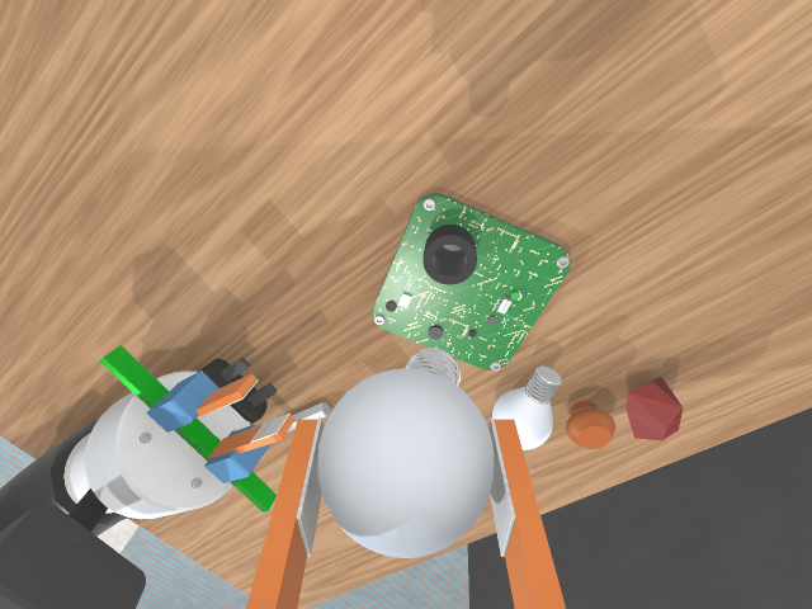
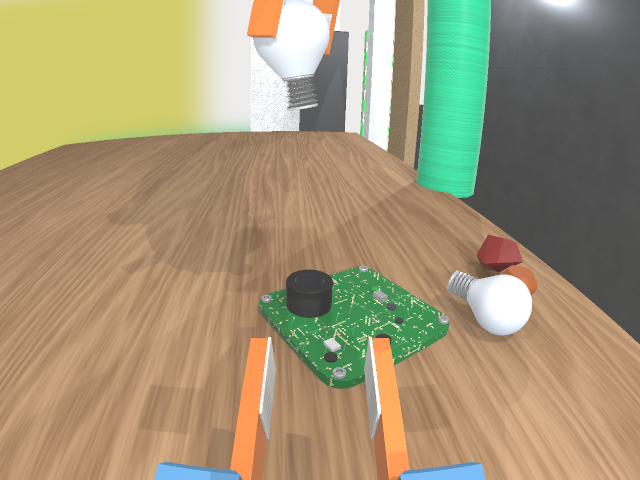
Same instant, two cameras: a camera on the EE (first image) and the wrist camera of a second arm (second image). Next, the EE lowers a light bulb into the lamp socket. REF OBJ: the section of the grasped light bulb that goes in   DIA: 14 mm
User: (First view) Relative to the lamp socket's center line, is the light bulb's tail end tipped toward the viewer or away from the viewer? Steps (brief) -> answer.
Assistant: Leading end at [433, 370]
30 mm back along its center line: [408, 447]
If it were straight, that would be at [427, 465]
The difference has a component of 14.5 px toward the viewer
At about 3.7 px/mm, that's 14.5 / 3.7 = 3.9 mm
Its tail end leans asin(3.9 / 30) = 7° that way, so its leading end points away from the viewer
=> toward
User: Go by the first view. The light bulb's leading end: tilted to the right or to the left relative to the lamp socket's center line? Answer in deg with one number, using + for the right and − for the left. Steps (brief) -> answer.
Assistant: Leading end at [433, 370]
30 mm back along its center line: [408, 447]
If it were straight, that would be at [427, 465]
The difference has a component of 18.7 px to the left
At about 5.22 px/mm, that's 18.7 / 5.22 = 3.6 mm
Its tail end leans asin(3.6 / 30) = 7° that way, so its leading end points to the right
=> 7
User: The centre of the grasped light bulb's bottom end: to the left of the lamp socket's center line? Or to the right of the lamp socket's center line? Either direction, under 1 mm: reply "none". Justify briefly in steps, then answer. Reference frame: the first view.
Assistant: Leading end at [433, 370], lamp socket at [449, 260]
Gap along the axis ≈ 84.4 mm
Pushed straight in, it lands at [441, 253]
Its miss has a component of 8.1 px to the left
Scale that way ≈ 2.29 px/mm
Offset = 8.1 / 2.29 = 3.5 mm
=> left
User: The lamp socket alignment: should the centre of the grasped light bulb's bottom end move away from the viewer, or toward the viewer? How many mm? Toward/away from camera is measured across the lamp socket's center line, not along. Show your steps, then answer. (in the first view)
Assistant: The first view: leading end at [433, 370], lamp socket at [449, 260]
The second view: leading end at [302, 107], lamp socket at [309, 280]
Let g be the gap along the axis, d the offset away from the first view's camera, and s the offset to the right in the first view
s ≈ -3.5 mm
In the first view it looks 28.2 mm out along the axis: 0.37 g + 0.93 d + 0.02 s = 28.2
In the second view it looks 72.6 mm out along the axis: 0.87 g - 0.29 d + 0.41 s = 72.6
Solving: g = 84.1 mm, d = -3.1 mm
=> away, 3.1 mm
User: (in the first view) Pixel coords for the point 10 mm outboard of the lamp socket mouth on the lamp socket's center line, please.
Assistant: [449, 269]
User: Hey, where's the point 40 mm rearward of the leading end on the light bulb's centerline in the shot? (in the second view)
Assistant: [288, 18]
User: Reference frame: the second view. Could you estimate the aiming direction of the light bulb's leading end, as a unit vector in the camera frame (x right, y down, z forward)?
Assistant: [0.14, 0.90, 0.42]
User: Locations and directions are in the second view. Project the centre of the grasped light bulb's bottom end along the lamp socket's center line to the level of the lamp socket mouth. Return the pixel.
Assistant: [300, 280]
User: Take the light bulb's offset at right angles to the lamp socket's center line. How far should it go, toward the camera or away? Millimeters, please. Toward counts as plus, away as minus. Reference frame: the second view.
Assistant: -0.9 mm
